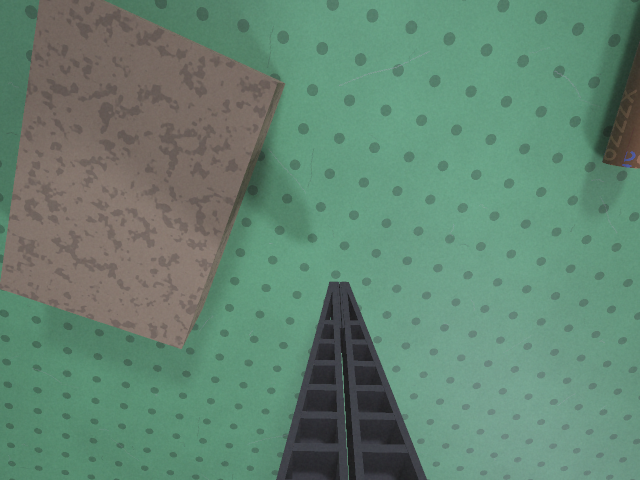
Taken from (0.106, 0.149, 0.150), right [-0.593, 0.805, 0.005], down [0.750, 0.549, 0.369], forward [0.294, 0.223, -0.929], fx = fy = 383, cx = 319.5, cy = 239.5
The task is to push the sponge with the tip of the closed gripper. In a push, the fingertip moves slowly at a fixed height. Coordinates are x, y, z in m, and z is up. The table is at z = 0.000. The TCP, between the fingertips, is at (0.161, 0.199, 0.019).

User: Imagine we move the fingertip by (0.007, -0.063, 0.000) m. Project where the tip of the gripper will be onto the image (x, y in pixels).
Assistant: (186, 216)

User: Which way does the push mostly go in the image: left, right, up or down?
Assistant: left

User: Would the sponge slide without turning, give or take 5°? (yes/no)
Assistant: yes

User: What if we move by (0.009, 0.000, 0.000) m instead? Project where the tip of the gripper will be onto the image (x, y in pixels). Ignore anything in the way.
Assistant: (323, 310)

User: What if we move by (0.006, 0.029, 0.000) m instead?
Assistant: (385, 341)

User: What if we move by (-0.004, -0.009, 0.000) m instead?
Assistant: (326, 275)

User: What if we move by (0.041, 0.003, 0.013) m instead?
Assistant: (282, 390)
